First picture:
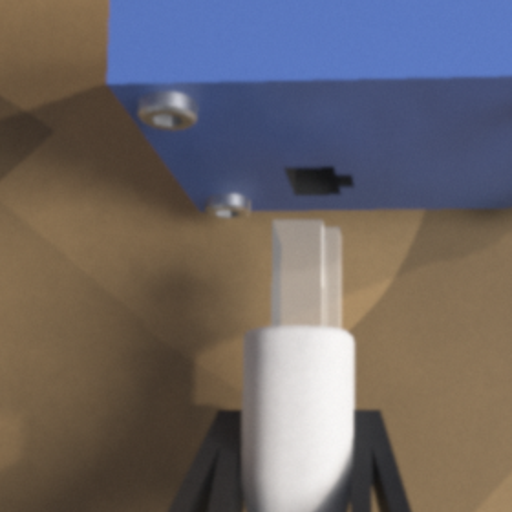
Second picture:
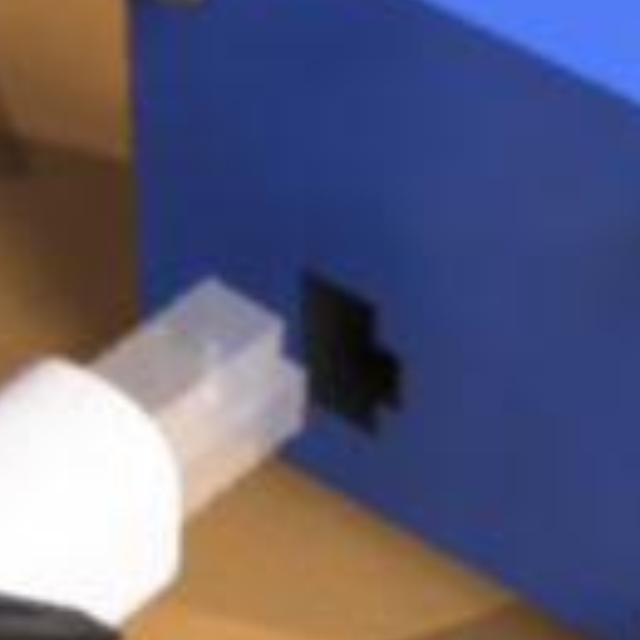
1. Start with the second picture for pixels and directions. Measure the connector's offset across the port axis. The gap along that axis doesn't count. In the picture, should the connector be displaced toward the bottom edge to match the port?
Yes
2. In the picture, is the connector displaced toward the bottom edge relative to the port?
No
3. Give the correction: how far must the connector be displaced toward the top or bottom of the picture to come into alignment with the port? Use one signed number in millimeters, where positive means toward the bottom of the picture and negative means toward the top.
+3.5 mm
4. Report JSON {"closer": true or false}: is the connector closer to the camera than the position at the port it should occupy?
{"closer": true}
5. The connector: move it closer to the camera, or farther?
Farther
